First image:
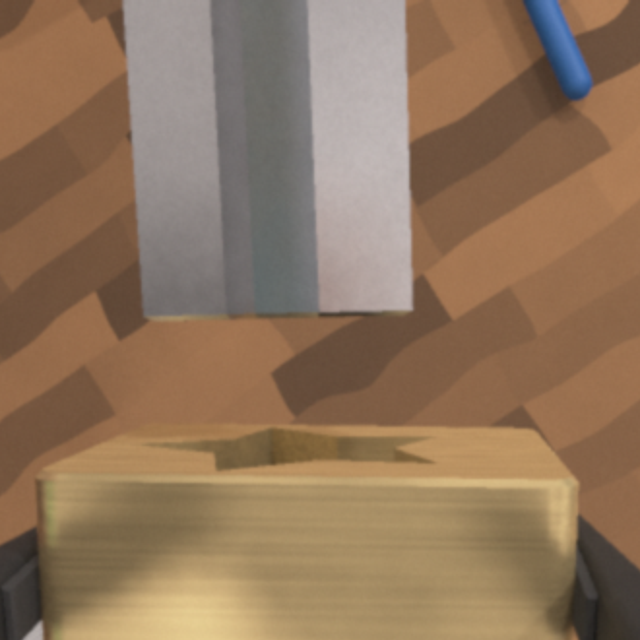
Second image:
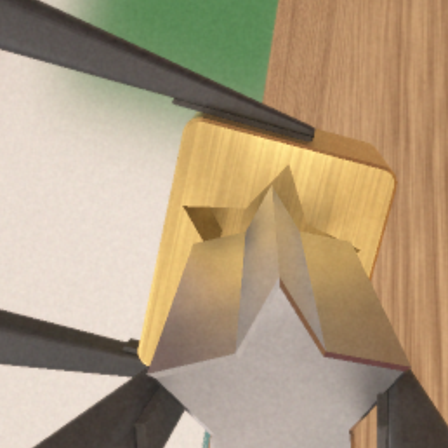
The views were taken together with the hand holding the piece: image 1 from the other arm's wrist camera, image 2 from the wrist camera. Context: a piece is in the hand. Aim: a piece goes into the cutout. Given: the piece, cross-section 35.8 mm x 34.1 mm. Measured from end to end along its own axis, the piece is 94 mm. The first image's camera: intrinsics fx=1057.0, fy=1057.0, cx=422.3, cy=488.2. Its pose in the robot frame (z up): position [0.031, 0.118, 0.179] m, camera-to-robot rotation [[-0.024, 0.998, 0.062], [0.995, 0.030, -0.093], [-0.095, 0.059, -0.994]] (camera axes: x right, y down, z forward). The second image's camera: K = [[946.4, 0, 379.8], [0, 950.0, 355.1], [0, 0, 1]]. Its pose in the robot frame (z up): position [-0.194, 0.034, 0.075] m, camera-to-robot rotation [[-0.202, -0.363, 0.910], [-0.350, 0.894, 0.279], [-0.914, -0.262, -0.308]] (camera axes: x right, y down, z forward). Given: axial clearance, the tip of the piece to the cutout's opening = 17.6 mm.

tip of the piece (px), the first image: [285, 318]
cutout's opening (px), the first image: [300, 446]
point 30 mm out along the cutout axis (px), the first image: [299, 224]
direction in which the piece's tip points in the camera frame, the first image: [0.02, 0.99, 0.16]
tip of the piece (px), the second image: [273, 267]
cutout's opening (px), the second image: [266, 256]
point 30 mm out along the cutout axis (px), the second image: [264, 288]
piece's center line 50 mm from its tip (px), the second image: [277, 326]
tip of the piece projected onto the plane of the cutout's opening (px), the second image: [273, 249]
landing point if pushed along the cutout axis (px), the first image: [286, 445]
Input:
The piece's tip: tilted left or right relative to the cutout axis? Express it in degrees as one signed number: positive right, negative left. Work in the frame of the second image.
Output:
-1
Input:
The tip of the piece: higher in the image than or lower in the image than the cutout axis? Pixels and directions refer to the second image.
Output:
higher
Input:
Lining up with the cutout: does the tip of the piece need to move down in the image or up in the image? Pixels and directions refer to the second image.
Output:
down
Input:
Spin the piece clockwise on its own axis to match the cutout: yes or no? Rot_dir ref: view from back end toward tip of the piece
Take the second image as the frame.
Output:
yes
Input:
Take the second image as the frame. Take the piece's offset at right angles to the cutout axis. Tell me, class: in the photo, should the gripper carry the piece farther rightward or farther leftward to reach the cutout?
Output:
It should carry it farther leftward.
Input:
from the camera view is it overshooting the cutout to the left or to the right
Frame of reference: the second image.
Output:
to the right
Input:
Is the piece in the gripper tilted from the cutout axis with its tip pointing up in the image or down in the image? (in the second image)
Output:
down
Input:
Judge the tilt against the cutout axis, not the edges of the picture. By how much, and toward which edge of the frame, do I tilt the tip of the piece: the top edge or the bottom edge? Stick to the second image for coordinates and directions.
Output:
2° toward the top edge
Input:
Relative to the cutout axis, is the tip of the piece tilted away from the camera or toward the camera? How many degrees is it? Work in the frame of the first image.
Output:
toward, 1°
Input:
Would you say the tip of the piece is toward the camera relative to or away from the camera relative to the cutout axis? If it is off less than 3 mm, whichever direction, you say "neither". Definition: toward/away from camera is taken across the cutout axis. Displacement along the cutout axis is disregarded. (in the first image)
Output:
neither
